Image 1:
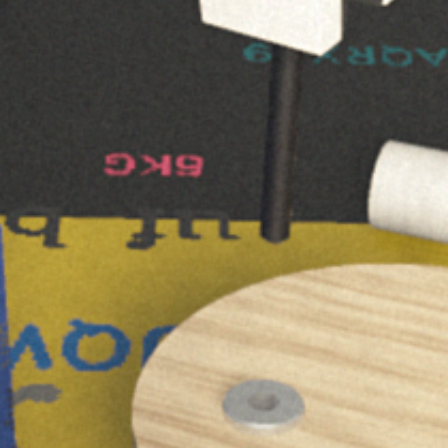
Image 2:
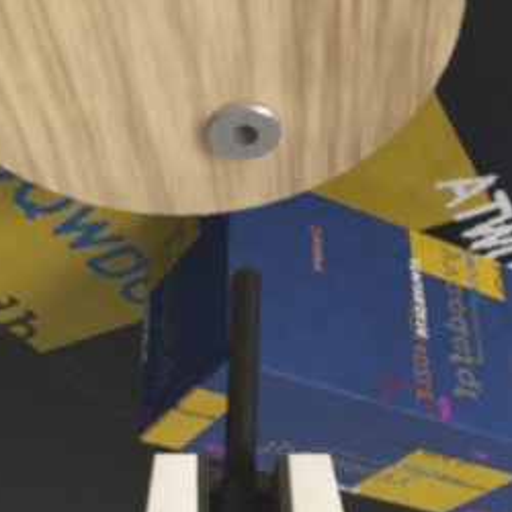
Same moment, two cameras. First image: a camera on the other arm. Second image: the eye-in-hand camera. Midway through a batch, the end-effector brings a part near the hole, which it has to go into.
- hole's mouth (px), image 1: [263, 401]
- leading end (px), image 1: [274, 238]
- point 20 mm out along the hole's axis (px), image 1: [266, 290]
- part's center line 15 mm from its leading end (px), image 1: [281, 144]
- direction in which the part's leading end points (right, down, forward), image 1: [-0.10, 0.79, 0.61]
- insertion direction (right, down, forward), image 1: [-0.06, 0.78, 0.63]
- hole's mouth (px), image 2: [244, 135]
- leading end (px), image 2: [246, 273]
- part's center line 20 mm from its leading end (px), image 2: [242, 385]
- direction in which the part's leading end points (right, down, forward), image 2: [0.07, -0.86, 0.50]
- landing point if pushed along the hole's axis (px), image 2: [245, 131]
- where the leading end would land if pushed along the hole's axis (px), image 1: [269, 403]

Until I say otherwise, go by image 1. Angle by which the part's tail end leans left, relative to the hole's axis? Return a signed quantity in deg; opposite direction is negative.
-2

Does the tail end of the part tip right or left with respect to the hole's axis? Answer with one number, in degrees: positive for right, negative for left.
2

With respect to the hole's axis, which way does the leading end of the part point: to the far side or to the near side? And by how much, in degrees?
near side, 1°

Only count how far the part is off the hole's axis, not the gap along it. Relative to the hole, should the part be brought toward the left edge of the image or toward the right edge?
It should be brought toward the left edge.

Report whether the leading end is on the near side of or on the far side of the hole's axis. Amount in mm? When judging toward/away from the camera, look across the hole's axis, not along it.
near side, 1 mm

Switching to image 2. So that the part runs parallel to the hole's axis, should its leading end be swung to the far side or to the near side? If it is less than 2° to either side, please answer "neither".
neither
